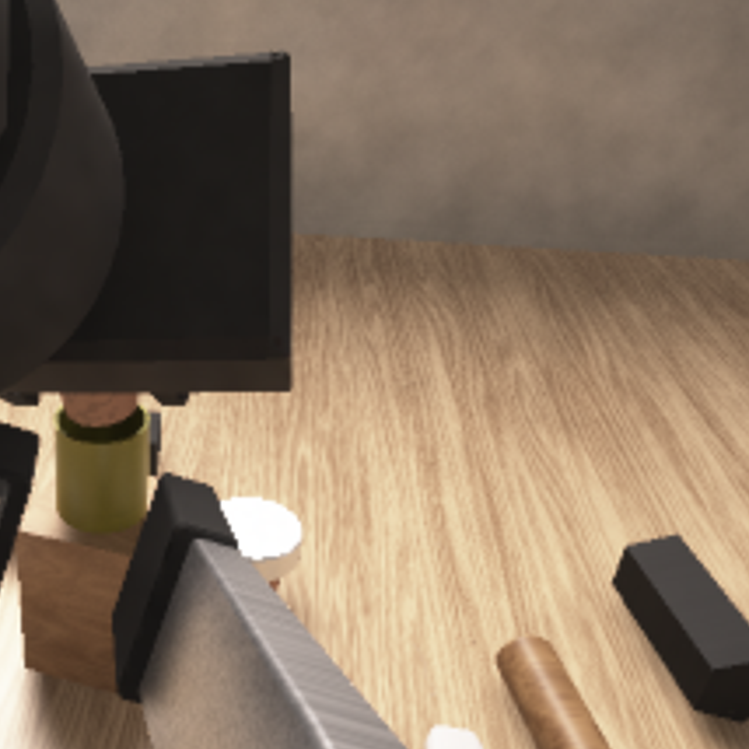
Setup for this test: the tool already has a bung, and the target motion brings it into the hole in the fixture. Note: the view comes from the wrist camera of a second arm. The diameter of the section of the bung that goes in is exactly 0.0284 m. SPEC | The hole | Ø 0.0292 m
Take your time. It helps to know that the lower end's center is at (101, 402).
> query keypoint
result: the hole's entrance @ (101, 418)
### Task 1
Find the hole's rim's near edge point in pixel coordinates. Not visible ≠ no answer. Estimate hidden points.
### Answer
(101, 442)

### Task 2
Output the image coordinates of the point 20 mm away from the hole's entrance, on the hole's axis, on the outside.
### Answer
(101, 364)

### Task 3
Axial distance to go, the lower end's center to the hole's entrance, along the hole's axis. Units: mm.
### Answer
5.7 mm

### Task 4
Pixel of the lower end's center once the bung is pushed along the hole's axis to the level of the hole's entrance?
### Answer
(101, 417)

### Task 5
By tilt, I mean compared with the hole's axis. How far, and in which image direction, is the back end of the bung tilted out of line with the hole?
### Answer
7° to the left

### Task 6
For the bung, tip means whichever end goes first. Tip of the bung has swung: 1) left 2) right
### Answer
2

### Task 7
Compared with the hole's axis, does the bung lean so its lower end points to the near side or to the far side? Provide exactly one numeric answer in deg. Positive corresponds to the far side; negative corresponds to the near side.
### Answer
6

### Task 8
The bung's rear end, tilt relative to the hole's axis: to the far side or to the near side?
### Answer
Near side
